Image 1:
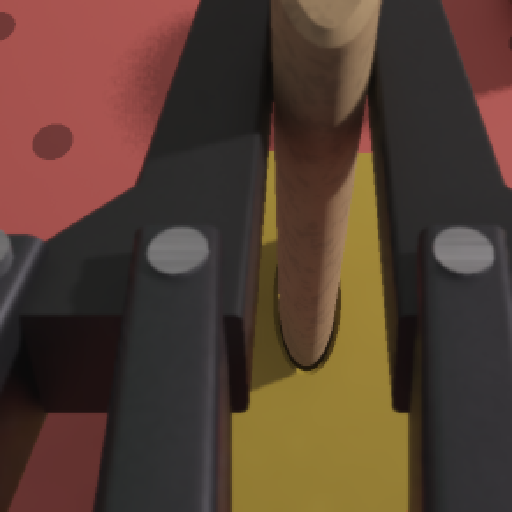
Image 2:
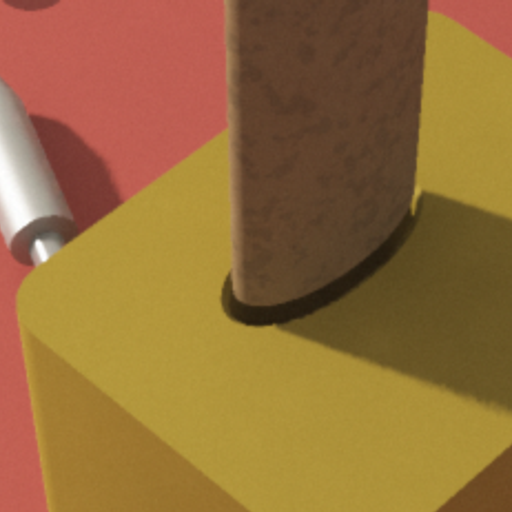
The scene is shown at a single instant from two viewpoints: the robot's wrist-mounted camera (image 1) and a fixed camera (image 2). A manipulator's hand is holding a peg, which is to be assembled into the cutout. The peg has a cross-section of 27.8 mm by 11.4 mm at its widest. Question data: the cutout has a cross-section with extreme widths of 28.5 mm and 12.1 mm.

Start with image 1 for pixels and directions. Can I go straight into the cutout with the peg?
Yes. It's lined up and straight, so guide it straight in.
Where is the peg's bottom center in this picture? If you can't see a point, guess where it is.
(306, 294)
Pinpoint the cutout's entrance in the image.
(307, 296)
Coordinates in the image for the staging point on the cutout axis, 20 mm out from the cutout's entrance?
(309, 262)
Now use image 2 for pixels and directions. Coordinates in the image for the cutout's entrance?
(323, 247)
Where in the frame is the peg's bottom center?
(325, 241)
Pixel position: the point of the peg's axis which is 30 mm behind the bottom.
(330, 48)
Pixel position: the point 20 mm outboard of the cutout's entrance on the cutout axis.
(327, 124)
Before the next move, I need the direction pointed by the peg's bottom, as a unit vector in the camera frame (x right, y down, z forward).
[-0.04, 0.55, 0.83]
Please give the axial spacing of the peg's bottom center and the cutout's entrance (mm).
1.1 mm
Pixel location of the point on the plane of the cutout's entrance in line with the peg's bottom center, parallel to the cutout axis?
(325, 247)
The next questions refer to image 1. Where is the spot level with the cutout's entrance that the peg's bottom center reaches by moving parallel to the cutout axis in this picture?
(306, 296)
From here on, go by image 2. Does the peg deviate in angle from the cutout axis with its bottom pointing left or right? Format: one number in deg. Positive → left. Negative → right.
0
